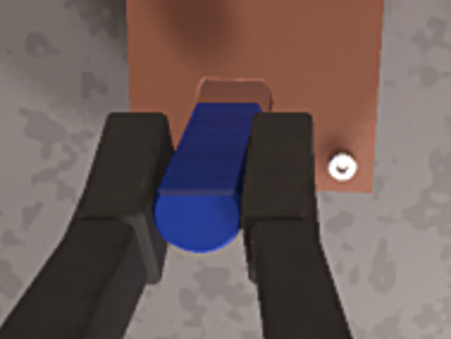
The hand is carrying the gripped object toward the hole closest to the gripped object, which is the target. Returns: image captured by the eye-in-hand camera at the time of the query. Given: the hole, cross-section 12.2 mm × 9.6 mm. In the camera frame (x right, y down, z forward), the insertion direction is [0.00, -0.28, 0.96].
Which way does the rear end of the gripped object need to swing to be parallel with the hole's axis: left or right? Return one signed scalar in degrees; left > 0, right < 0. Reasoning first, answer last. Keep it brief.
Tip at [228, 120]
20 mm back along its center line: [208, 182]
If it were straight, that would be at [208, 182]
The difference has a component of 0.0 px right
At about 7.26 px/mm, that's 0.0 / 7.26 = 0.0 mm
Its rear end leans asin(0.0 / 20) = 0° that way
=> 0

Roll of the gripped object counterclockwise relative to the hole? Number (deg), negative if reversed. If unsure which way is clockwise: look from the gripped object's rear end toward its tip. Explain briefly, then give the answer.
Across its tip, its midline runs from [196, 120] to [261, 120]
Matched to the hole, that would run from [195, 119] to [261, 122]
So it's rolled about 3° counterclockwise
=> 3
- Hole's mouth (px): [233, 101]
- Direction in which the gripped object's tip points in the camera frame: [0.00, -0.28, 0.96]
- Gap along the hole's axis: 6.2 mm
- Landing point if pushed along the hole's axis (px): [233, 105]
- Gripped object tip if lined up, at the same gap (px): [228, 116]
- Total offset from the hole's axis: 0.7 mm
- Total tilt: 0°
